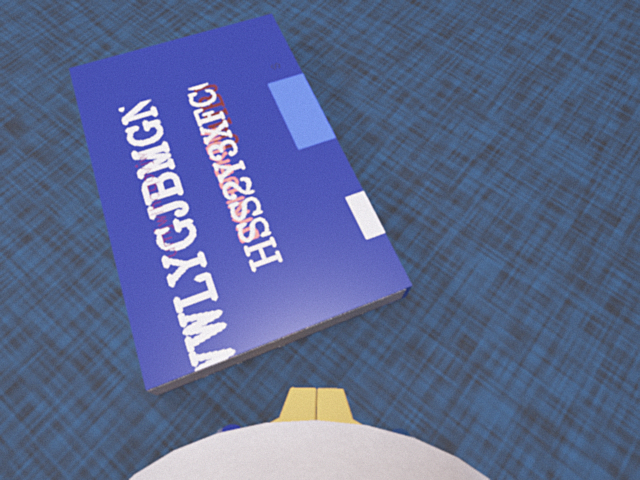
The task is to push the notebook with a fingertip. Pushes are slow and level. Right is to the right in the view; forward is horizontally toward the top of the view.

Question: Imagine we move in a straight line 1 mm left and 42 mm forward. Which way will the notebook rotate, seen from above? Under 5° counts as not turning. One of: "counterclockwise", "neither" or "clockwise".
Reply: counterclockwise

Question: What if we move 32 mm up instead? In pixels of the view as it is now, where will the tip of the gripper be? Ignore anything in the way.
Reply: (316, 390)
